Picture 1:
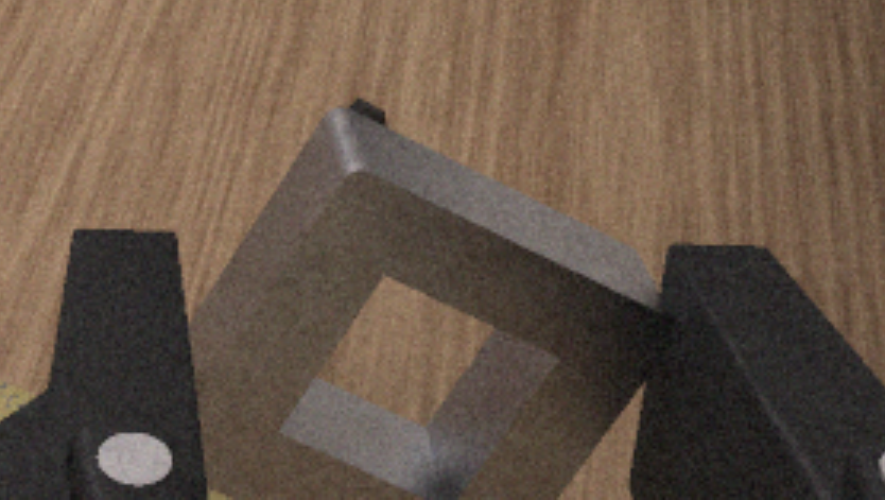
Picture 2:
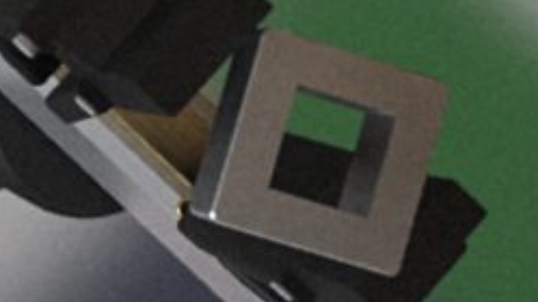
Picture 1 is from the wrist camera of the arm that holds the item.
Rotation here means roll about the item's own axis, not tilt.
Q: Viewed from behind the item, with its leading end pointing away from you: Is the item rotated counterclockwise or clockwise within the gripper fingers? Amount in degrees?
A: clockwise, 26°
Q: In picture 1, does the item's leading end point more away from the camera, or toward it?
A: away
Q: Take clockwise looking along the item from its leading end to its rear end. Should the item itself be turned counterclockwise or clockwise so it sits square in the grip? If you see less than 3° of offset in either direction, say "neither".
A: clockwise
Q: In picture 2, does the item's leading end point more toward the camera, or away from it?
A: toward
